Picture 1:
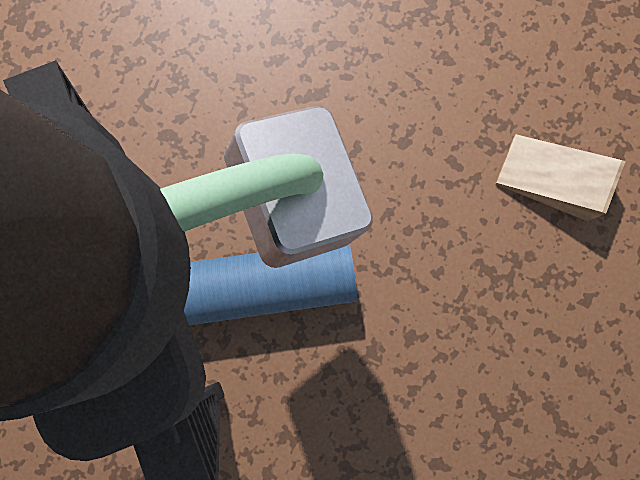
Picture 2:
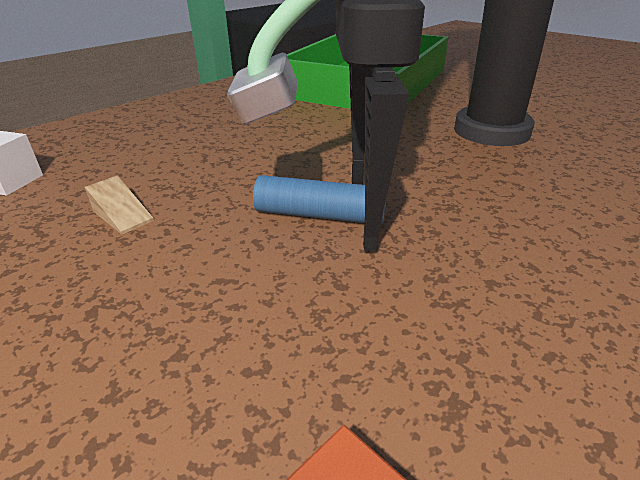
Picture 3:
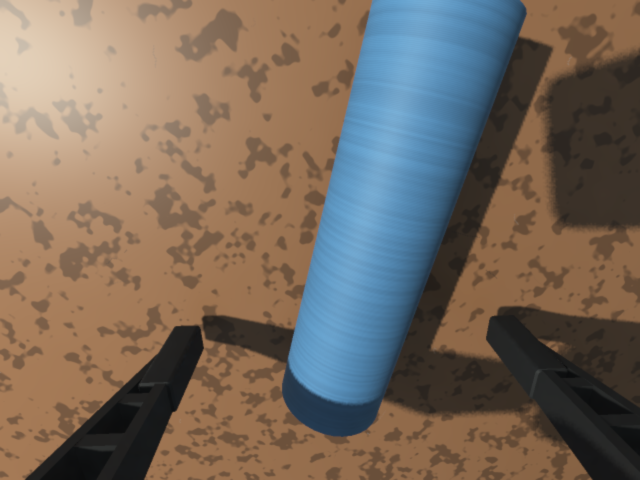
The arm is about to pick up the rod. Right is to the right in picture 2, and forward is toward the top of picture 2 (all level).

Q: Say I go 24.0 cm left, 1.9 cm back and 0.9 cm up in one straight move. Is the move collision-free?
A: No
